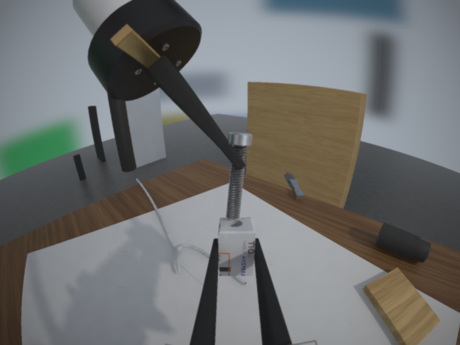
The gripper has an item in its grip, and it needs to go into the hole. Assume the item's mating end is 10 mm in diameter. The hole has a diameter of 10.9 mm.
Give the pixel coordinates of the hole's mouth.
(234, 223)
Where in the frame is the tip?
(232, 217)
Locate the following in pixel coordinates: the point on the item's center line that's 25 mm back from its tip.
(235, 183)
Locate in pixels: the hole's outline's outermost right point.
(242, 223)
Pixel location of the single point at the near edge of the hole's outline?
(234, 226)
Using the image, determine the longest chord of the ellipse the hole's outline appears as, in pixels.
16 px
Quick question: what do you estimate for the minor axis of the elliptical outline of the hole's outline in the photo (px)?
7 px
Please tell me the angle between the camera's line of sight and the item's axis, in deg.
65 degrees
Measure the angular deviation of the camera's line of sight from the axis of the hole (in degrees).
63 degrees
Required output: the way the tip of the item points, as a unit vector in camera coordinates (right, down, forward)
[-0.09, 0.97, 0.21]
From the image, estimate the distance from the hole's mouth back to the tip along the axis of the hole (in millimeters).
2.2 mm
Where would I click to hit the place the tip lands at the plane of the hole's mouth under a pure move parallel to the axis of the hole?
(232, 220)
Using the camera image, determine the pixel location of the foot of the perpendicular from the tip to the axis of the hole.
(234, 220)
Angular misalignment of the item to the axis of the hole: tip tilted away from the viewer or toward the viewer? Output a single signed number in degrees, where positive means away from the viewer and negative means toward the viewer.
0
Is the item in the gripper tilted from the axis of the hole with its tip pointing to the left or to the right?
left
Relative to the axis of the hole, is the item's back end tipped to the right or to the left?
right
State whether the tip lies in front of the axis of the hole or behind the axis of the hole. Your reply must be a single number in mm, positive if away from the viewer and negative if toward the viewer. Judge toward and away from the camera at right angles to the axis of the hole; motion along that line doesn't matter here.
+4.9
